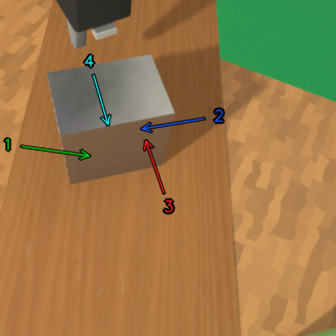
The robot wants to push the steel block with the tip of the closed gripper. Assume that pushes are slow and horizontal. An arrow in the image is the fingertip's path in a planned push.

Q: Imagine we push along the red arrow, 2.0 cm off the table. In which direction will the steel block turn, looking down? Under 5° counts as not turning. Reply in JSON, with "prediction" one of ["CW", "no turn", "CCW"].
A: {"prediction": "CCW"}
